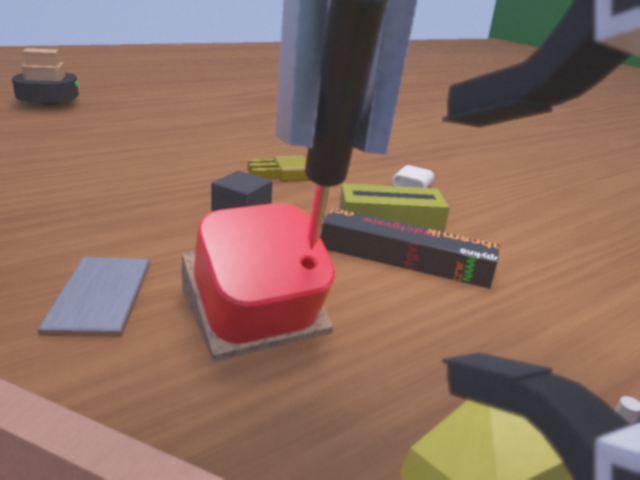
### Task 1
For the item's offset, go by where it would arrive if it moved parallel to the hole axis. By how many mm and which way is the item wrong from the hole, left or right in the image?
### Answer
1 mm left

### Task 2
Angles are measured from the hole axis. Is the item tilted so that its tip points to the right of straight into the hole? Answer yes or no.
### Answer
yes

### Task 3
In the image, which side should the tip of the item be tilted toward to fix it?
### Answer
Left

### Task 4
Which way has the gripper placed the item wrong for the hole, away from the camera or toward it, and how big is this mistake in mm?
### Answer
Away from the camera, 2 mm.

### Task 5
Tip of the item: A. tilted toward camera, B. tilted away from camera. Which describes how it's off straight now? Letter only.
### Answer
B

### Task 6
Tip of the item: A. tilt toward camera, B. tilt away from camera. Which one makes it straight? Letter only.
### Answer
A
